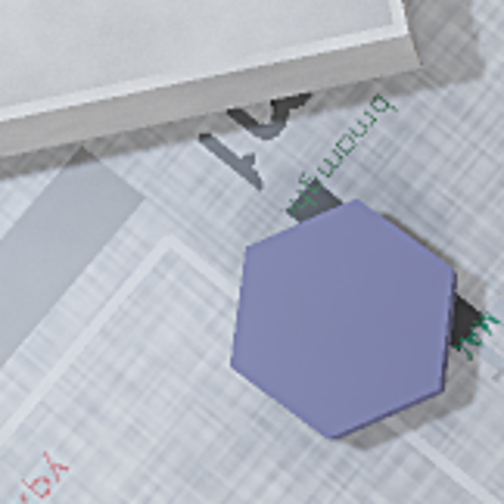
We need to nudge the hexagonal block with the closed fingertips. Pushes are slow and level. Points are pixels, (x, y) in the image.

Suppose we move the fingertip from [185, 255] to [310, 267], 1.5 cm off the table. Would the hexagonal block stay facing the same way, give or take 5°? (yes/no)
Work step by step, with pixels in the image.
In the image, it goes mostly right.
The center of mass is at [346, 320].
The push's line passes above the center of mass.
Pushing right, above the center of mass, turns it clockwise.
Answer: no
